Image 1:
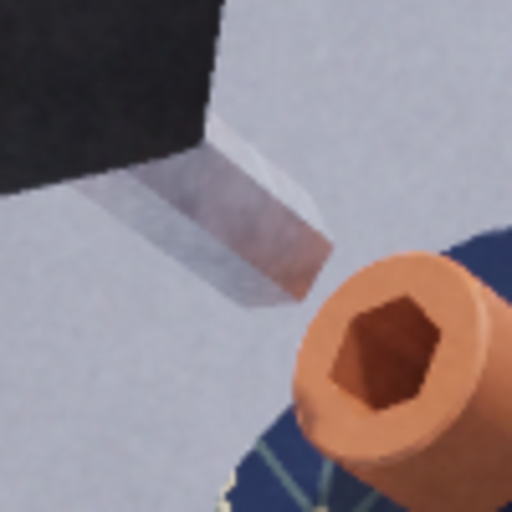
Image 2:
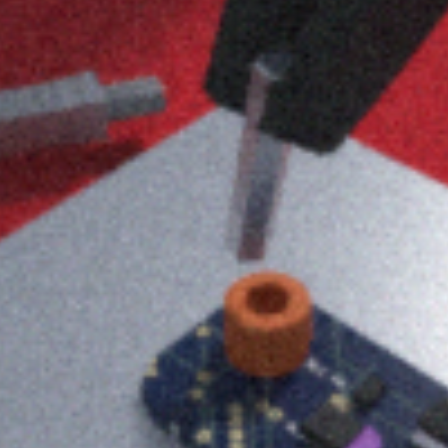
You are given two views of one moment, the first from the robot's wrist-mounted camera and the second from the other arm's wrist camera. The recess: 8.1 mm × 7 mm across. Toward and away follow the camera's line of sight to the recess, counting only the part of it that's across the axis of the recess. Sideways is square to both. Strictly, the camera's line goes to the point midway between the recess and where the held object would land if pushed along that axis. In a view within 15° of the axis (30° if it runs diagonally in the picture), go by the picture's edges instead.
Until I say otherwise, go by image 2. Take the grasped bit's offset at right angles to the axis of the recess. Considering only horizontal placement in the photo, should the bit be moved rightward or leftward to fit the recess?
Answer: It should be moved rightward.

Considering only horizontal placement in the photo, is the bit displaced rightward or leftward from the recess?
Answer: It's displaced leftward.

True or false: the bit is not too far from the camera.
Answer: False

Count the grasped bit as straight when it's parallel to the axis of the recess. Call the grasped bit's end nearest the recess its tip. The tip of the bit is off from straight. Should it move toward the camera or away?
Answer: toward

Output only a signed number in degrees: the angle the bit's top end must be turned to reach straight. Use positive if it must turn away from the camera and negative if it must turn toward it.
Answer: 4

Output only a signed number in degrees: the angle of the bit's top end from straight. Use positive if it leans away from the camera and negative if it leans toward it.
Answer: -4

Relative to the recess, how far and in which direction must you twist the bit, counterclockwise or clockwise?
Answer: Twist it 13° counterclockwise.

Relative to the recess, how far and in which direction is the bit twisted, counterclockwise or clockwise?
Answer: It's twisted 13° clockwise.

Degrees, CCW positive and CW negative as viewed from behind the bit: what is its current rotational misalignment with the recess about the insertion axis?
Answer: -13°

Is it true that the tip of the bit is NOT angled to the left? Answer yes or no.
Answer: no
